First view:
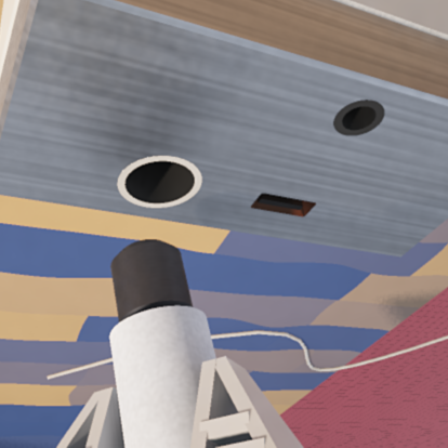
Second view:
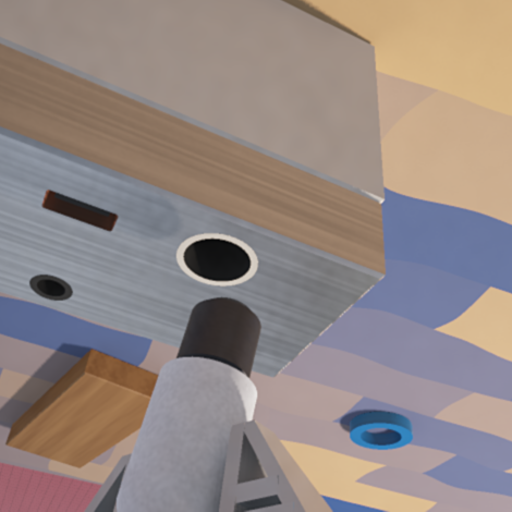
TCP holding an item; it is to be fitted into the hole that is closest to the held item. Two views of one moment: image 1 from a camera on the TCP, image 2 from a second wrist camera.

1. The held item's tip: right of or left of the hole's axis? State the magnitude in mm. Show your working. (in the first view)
Tip at (144, 252), hole at (160, 183)
Gap along the axis ≈ 12.8 mm
Pushed straight in, it lands at (141, 192)
Its miss has a component of 19.5 px left
Scale that way ≈ 5.59 px/mm
Offset = 19.5 / 5.59 = 3.5 mm
Answer: Left, 3.5 mm
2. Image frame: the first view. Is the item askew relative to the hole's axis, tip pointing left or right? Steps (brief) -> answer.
Tip at (144, 252)
30 mm back along its center line: (178, 432)
If it were straight, that would be at (154, 434)
The difference has a component of 23.8 px right
At about 7.12 px/mm, that's 23.8 / 7.12 = 3.3 mm
Its back end leans asin(3.3 / 30) = 6° that way, so its tip points left
Answer: Left
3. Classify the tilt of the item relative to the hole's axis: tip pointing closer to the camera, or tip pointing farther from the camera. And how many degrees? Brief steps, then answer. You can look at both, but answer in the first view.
Tip at (144, 252)
30 mm back along its center line: (178, 432)
If it were straight, that would be at (154, 434)
The difference has a component of 1.6 px farther from the camera
At about 2.06 px/mm, that's 1.6 / 2.06 = 0.8 mm
Its back end leans asin(0.8 / 30) = 2° that way, so its tip points closer to the camera
Answer: Closer, 2 deg
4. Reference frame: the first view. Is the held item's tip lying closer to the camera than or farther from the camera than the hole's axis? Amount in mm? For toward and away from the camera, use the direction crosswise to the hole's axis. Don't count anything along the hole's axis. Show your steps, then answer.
The first view: tip at (144, 252), hole at (160, 183)
The second view: tip at (228, 312), hole at (217, 260)
Let g be the gap along the axis, d the offset away from the first view's camera, and s the offset to the right in the first view
s ≈ -3.5 mm
In the first view it looks 11.5 mm out along the axis: 0.79 g + 0.61 d + 0.01 s = 11.5
In the second view it looks 8.3 mm out along the axis: 0.78 g - 0.62 d + 0.06 s = 8.3
Solving: g = 12.8 mm, d = 2.4 mm
Answer: Farther, 2.4 mm
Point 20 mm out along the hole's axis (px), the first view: (167, 281)
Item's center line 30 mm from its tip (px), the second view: (179, 487)
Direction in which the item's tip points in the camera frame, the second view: [0.20, -0.73, 0.66]
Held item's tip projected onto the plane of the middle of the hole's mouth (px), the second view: (236, 254)
